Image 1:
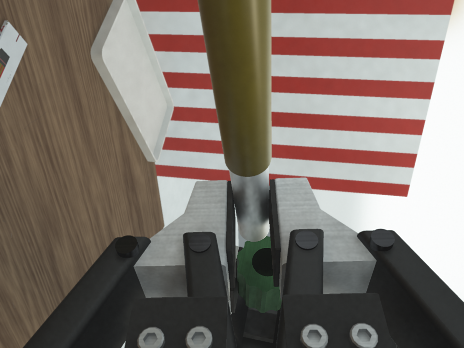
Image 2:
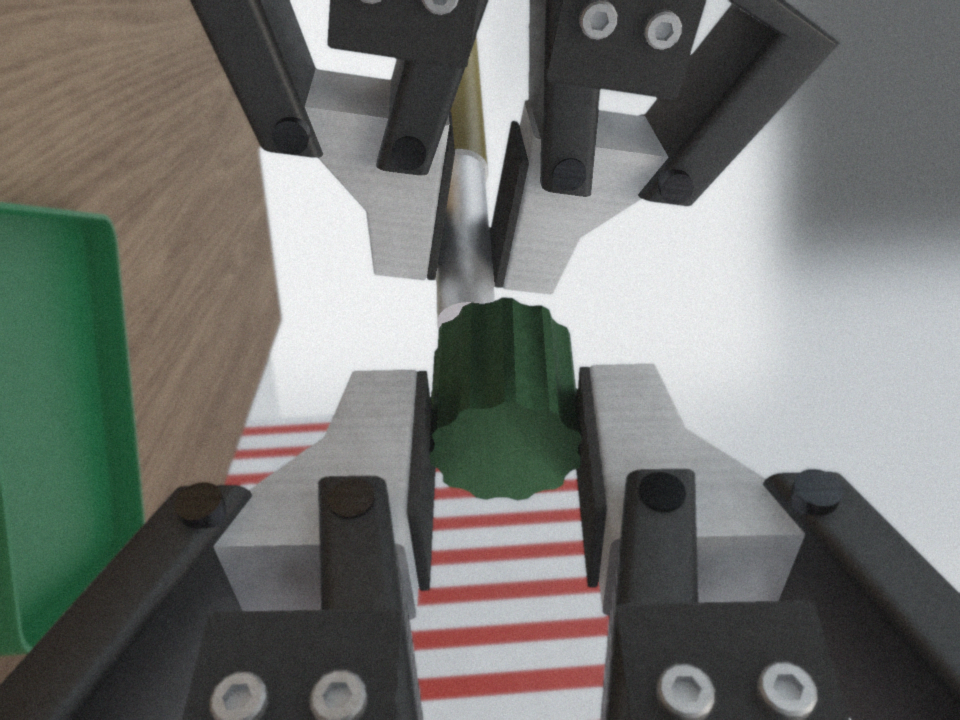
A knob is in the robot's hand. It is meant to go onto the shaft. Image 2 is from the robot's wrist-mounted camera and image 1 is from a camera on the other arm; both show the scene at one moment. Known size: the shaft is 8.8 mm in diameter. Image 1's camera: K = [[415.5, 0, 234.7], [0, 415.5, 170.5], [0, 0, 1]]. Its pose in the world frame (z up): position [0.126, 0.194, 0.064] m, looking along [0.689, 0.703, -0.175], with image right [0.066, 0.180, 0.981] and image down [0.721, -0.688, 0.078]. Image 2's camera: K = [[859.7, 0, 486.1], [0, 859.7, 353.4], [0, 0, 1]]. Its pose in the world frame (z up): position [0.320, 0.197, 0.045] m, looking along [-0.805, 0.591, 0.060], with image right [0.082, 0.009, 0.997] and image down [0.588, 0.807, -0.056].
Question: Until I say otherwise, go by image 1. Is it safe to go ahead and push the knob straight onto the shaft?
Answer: No. Swing the knob's rear end 4° right and 4° away from the camera, pivoting on its leading end. Move the knob 3.3 mm left and 6.5 mm away from the camera. Then slide it straight on.

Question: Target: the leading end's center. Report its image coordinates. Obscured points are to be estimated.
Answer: (267, 261)

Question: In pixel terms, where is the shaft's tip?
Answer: (253, 227)

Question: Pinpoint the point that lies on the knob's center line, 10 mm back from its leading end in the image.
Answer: (265, 275)

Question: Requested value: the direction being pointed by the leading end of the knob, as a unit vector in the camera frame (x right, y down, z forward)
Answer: [-0.01, -0.61, -0.79]

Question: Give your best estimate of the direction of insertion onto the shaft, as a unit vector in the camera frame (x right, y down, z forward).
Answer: [-0.07, -0.54, -0.84]

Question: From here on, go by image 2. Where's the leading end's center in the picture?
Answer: (503, 349)

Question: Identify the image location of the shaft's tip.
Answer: (466, 323)

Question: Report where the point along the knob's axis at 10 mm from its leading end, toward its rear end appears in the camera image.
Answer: (504, 406)

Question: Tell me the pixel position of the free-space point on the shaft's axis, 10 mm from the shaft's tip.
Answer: (469, 377)

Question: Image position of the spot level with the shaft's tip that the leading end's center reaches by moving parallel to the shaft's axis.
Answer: (498, 294)

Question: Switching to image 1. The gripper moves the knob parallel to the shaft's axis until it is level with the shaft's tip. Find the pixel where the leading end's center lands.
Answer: (267, 248)
